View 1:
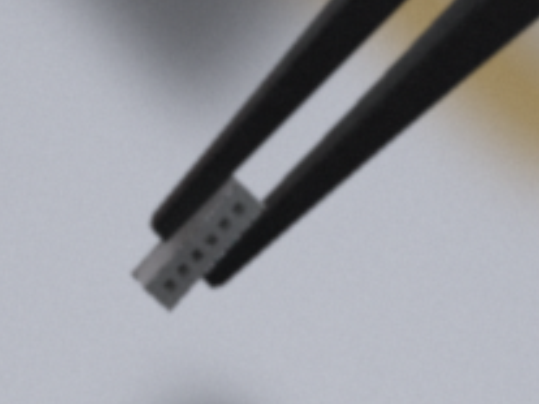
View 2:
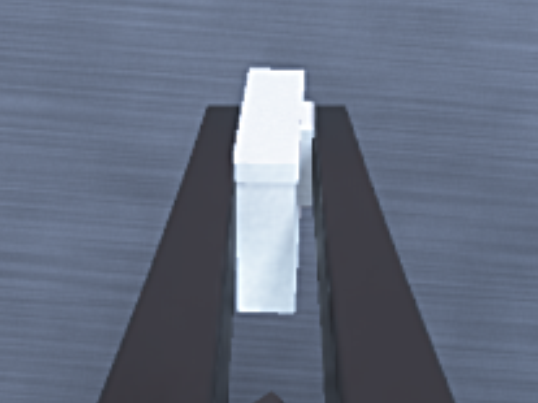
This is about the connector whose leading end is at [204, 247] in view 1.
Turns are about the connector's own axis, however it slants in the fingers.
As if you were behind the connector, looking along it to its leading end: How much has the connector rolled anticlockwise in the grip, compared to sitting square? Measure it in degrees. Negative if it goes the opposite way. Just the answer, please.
-3
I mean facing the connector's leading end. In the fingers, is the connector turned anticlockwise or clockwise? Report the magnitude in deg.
3 degrees anticlockwise
